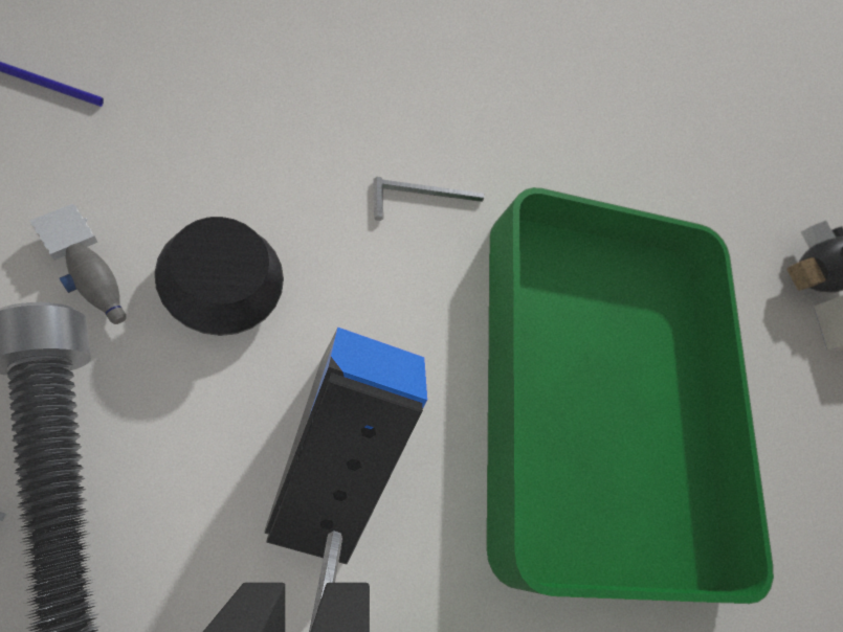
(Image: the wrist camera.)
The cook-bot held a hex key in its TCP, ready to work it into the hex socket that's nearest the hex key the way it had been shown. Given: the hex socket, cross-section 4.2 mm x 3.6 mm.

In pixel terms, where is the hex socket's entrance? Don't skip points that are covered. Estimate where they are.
(339, 495)
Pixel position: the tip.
(335, 535)
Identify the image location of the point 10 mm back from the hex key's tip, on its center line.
(329, 567)
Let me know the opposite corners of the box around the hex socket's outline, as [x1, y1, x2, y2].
[332, 490, 347, 501]
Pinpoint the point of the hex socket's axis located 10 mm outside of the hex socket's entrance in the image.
(336, 522)
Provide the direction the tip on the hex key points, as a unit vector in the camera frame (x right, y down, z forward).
[0.03, -0.45, 0.89]
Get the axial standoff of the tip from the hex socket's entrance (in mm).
15.4 mm
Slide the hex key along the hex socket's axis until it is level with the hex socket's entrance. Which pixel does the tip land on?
(341, 493)
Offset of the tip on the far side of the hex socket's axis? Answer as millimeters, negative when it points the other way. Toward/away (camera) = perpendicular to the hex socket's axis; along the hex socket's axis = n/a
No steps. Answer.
-1.0
